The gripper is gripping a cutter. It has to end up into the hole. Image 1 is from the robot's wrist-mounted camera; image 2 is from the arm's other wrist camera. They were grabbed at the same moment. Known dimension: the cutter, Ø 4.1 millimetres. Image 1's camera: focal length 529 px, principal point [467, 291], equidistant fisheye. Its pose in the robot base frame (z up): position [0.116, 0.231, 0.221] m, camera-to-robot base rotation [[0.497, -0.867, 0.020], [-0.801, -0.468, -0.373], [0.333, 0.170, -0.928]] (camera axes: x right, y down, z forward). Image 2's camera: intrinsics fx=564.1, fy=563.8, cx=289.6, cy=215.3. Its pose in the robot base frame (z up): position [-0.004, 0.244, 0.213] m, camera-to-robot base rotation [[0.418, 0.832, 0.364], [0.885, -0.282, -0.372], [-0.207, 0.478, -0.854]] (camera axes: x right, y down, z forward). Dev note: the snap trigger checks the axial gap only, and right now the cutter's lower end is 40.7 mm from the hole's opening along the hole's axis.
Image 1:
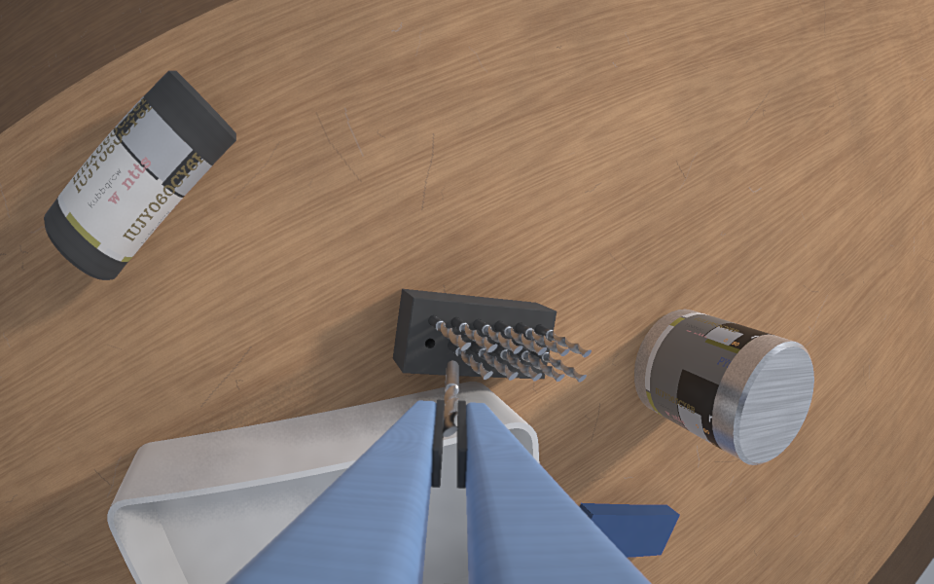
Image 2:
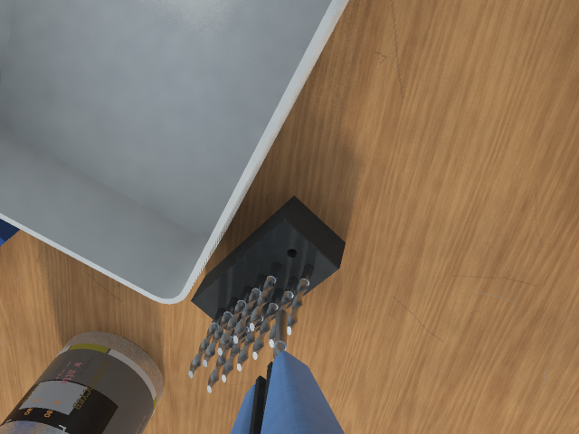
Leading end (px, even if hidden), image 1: [452, 366]
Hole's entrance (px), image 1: [430, 343]
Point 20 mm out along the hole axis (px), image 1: [444, 357]
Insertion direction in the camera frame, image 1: [-0.33, -0.17, 0.93]
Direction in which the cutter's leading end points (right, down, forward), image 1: [-0.02, -0.16, 0.99]
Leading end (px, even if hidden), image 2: [281, 314]
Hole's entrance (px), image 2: [292, 253]
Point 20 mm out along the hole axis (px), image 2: [281, 281]
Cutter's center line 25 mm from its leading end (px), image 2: [280, 348]
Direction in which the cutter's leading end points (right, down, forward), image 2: [0.01, -0.25, 0.97]
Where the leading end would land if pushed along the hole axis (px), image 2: [303, 252]
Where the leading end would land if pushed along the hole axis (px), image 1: [421, 335]

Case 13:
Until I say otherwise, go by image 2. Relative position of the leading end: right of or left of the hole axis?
Right

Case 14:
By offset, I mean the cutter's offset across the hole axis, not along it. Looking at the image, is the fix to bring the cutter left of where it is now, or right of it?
The fix is to bring it left.

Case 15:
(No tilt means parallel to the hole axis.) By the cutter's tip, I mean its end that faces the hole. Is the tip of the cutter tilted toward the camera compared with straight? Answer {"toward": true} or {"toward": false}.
{"toward": false}

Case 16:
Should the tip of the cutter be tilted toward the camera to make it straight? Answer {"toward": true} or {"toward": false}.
{"toward": true}

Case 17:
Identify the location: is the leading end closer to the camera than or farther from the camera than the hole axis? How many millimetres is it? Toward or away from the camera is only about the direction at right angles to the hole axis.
Closer, 2.4 mm

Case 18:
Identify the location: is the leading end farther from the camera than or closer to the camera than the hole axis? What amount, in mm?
Closer, 2.4 mm

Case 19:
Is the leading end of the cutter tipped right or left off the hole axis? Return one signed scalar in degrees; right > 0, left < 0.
-6

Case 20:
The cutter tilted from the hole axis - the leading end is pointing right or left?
Left
